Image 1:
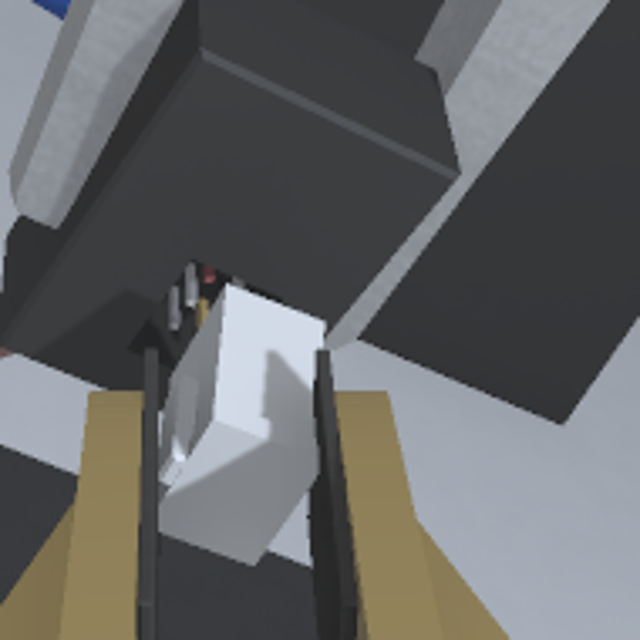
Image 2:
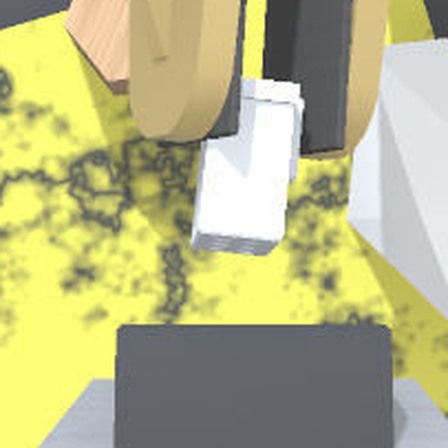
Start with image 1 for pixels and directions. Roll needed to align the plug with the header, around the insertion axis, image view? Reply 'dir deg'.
cw 7
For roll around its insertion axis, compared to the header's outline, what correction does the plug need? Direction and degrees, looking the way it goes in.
Clockwise 7°
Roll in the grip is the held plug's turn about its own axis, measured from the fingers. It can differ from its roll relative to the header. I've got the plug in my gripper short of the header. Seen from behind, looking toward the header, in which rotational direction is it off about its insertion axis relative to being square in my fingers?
Clockwise
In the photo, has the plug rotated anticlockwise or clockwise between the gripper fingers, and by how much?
It has rotated 23° clockwise between the fingers.
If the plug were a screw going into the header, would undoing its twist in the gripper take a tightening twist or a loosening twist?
It would take a loosening twist of 23 degrees.
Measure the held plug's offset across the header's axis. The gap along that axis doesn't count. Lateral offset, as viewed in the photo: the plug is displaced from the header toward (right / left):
Right
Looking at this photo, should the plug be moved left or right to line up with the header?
It should be moved left.
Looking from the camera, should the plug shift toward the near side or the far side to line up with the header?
Far side
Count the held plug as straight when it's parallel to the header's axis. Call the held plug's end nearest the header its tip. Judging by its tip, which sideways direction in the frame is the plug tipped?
Right
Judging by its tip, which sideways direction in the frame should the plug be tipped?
Left
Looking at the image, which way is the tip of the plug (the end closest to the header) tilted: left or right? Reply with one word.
right
